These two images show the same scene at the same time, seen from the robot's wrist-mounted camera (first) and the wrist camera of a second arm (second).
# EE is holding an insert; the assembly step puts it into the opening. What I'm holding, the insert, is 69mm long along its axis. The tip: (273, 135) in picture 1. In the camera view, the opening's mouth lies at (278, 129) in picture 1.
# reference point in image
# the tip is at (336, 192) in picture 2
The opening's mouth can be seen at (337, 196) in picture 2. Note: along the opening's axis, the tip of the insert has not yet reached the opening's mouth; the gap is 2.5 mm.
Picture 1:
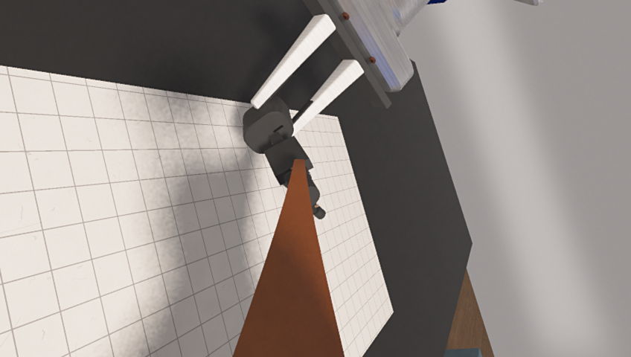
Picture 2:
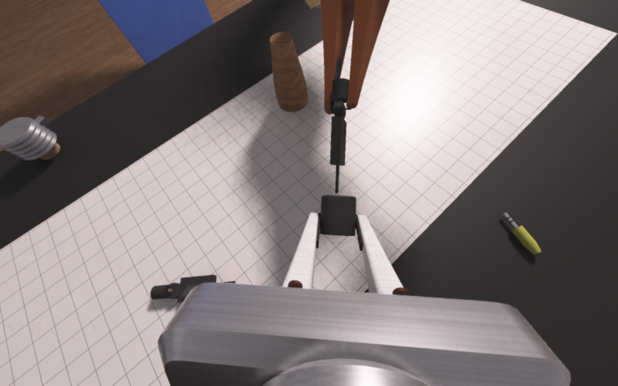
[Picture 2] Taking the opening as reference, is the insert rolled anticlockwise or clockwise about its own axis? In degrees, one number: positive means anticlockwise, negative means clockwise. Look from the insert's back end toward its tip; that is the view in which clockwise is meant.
-13

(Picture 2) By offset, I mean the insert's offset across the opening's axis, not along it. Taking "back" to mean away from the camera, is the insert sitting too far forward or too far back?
too far back

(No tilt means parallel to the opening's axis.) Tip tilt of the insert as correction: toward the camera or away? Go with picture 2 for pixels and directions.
As correction, the tip should be tilted 10° toward the camera.

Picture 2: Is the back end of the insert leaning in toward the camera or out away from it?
toward

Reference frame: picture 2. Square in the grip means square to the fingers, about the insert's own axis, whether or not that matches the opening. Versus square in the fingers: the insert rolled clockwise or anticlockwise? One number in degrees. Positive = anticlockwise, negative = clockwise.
22

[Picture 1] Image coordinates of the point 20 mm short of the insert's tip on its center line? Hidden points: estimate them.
(282, 149)

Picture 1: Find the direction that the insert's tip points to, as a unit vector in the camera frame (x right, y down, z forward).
[-0.30, -0.47, 0.83]

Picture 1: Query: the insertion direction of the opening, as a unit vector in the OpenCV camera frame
[-0.16, -0.57, 0.81]

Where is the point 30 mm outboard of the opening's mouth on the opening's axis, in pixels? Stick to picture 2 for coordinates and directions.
(339, 149)

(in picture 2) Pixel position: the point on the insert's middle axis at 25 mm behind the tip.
(338, 153)

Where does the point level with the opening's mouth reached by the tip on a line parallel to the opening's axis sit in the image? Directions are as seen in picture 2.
(336, 196)

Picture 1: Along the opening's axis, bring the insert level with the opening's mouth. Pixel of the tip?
(273, 133)

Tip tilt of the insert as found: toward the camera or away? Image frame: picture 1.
As found, the tip is tilted 4° away from the camera.

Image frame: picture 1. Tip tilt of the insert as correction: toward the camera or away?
As correction, the tip should be tilted 4° toward the camera.
